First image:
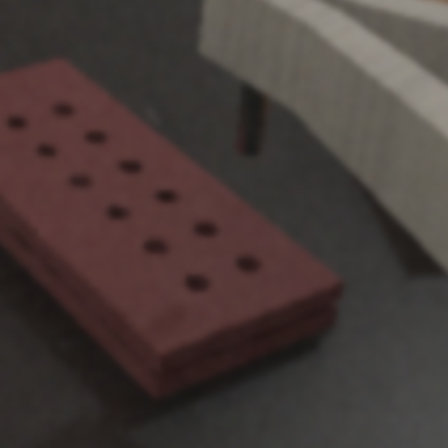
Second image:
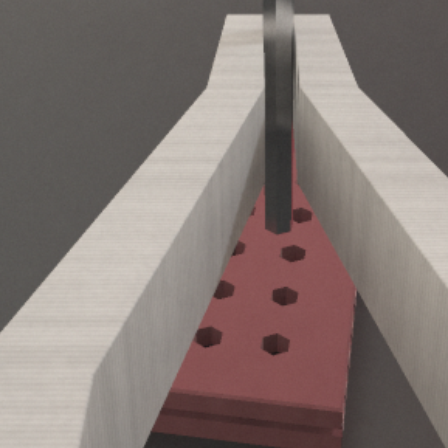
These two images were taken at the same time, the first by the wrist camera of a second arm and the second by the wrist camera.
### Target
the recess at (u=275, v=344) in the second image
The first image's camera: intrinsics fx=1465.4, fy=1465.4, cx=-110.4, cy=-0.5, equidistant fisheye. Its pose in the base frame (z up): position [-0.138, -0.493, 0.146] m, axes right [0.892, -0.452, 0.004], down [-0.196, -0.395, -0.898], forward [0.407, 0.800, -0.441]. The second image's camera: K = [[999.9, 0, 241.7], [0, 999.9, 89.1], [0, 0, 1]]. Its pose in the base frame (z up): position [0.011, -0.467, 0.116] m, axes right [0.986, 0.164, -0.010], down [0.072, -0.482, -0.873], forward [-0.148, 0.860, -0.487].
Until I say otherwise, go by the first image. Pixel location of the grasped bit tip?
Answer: [248, 151]
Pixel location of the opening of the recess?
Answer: [247, 263]
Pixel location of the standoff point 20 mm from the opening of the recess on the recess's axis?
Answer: [264, 157]
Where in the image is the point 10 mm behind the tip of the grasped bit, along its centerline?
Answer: [255, 95]
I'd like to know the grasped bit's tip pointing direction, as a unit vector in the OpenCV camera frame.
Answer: [0.01, 0.90, 0.44]
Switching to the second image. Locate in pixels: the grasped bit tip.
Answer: [279, 227]
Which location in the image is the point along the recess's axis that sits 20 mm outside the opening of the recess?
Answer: [276, 237]
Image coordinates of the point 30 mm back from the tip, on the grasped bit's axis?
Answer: [278, 40]
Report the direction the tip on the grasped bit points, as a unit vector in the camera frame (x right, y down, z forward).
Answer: [0.02, 0.88, 0.48]
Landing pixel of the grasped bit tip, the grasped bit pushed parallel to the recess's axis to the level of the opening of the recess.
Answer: [278, 326]
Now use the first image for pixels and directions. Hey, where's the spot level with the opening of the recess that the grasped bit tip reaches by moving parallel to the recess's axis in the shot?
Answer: [232, 251]
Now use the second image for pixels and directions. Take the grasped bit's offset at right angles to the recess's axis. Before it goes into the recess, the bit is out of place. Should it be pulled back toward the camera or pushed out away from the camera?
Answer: Pulled back
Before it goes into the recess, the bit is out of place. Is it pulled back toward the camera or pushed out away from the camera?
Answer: Pushed out
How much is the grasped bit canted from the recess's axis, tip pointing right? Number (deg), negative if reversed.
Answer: 1
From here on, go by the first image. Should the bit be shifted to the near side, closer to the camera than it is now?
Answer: Yes
